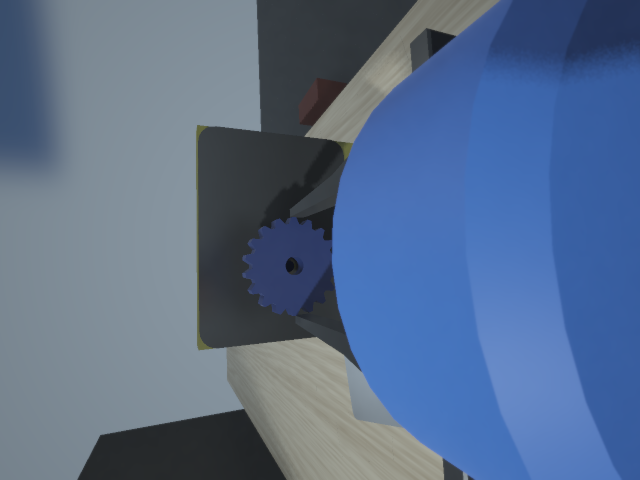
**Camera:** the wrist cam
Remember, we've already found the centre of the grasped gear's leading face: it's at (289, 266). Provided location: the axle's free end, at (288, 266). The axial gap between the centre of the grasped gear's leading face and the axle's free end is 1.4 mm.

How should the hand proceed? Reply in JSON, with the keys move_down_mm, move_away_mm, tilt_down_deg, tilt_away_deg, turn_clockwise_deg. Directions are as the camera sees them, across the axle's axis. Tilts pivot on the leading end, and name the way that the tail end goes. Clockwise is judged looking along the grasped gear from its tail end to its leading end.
{"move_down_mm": 0.0, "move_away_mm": 0.0, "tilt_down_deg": 0, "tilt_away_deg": -1, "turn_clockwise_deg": 0}
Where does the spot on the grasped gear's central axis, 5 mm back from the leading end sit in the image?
(292, 265)
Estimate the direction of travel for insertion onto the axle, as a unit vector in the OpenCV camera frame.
[-0.38, 0.08, 0.92]
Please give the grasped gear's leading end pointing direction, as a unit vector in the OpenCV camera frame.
[-0.39, 0.09, 0.92]
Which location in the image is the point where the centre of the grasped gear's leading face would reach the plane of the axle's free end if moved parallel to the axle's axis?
(288, 266)
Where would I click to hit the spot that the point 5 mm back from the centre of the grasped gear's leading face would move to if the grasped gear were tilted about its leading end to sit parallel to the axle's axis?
(292, 265)
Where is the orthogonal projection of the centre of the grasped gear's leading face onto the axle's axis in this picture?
(289, 266)
